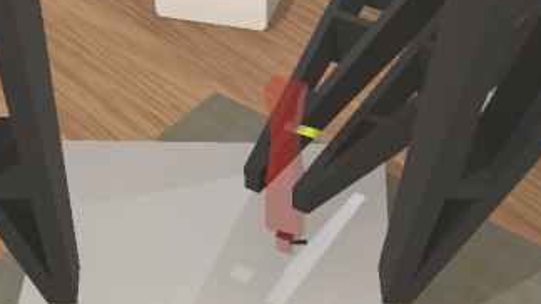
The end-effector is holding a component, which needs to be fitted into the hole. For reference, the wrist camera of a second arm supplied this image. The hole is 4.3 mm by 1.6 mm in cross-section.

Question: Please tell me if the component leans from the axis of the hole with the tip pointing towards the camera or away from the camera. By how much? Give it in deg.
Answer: 2.0° away

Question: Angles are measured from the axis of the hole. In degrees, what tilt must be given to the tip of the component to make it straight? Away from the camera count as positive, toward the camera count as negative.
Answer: -2.0°

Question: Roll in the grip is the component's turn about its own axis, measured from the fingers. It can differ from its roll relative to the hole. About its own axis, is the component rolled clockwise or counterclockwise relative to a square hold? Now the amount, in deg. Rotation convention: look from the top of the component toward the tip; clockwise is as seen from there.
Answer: Hard to tell from this view: probably between 20.0° clockwise and 13.0° counterclockwise. I'd look again from closer, or from another side.

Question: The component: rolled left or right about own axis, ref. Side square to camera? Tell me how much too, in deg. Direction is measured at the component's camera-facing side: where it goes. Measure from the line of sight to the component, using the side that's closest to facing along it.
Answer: Can't tell exactly from this view: probably between 44.0° left and 10.0° left. A closer look or another angle would help.

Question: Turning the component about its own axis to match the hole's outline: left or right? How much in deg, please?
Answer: Hard to tell from this view: probably between 17.0° right and 50.0° right. I'd look again from closer, or from another side.

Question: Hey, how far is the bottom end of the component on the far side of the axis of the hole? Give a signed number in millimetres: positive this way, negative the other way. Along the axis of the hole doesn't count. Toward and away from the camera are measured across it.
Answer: -5.5

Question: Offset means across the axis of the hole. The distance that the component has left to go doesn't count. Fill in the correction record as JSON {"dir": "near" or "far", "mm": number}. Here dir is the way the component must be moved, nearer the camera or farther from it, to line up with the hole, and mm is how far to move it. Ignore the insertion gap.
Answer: {"dir": "far", "mm": 5.5}

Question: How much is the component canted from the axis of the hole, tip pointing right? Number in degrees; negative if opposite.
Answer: 0.9

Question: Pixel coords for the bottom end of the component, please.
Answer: (285, 250)

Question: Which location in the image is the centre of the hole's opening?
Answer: (298, 242)

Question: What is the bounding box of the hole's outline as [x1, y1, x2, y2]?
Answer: [289, 239, 307, 244]

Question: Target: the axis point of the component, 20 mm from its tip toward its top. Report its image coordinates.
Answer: (285, 188)

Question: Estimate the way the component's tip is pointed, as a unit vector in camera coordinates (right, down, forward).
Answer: [0.07, 0.60, 0.79]

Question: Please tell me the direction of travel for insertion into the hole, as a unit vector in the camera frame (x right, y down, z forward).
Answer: [0.05, 0.63, 0.77]

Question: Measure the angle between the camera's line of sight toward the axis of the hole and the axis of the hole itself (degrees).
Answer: 45.3

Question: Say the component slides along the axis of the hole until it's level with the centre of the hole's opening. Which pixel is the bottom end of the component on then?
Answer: (284, 258)

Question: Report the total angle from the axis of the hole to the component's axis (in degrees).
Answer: 2.2
